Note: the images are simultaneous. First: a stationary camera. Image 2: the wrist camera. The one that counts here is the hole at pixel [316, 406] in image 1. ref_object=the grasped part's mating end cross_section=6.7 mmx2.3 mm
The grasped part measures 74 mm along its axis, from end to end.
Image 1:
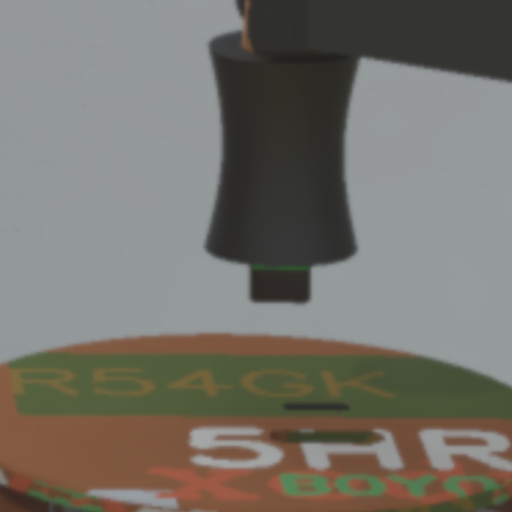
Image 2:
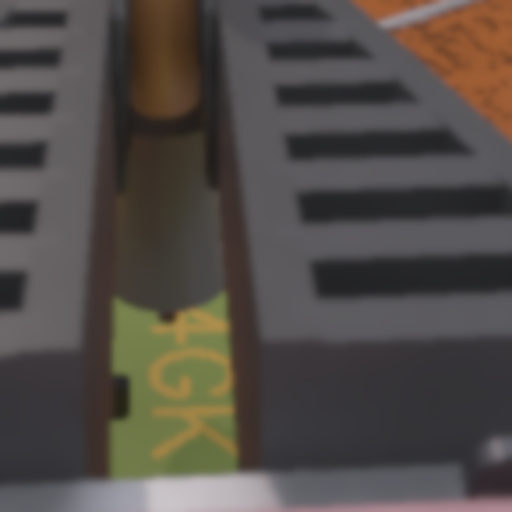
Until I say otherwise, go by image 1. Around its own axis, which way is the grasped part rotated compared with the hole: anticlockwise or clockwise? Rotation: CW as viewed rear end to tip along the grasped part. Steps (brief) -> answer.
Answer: Across its tip, its midline runs from (248, 299) to (310, 301)
Matched to the hole, that would run from (248, 300) to (310, 299)
So it's rolled about 7° clockwise
=> Clockwise

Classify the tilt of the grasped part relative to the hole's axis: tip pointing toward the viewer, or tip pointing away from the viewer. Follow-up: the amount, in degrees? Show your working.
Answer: If it were straight, the grasped part would be seen about 74° from end-on
It's seen about 73° from end-on
Its rear end leans 74 - 73 = 1° toward the viewer, so its tip points away from the viewer
=> Away, 1 deg

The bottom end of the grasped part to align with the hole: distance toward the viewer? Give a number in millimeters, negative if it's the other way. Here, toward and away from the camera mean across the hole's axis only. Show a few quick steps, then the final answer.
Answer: Image 1: tip at (279, 300), hole at (316, 406)
Image 2: tip at (170, 304), hole at (118, 396)
Let g be the gap along the axis, d the offset away from image 1's camera, and s the offset to the right in image 1
s ≈ -4.4 mm
In image 1 it looks 11.5 mm out along the axis: 0.96 g + 0.29 d = 11.5
In image 2 it looks 6.1 mm across the axis (right is positive): 0.99 d - 0.15 s = 6.1
Solving: g = 10.3 mm, d = 5.5 mm
=> 5.5

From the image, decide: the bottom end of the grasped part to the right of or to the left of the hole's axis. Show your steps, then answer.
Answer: Tip at (279, 300), hole at (316, 406)
Gap along the axis ≈ 10.3 mm
Pushed straight in, it lands at (275, 390)
Its miss has a component of 40.9 px to the left
Scale that way ≈ 9.21 px/mm
Offset = 40.9 / 9.21 = 4.4 mm
=> Left
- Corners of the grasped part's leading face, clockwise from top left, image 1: (249, 296), (310, 297), (310, 304), (248, 302)
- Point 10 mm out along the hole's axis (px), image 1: (320, 318)
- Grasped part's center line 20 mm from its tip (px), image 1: (283, 123)
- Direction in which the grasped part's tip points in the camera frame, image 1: [0.01, 0.95, 0.32]
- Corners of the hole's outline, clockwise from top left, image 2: (107, 374), (130, 373), (130, 420), (105, 421)
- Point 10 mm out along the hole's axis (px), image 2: (117, 331)
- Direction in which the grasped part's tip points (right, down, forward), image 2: [0.00, 0.91, 0.42]
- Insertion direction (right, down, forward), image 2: [-0.03, 0.90, 0.43]
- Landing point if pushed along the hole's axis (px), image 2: (169, 371)
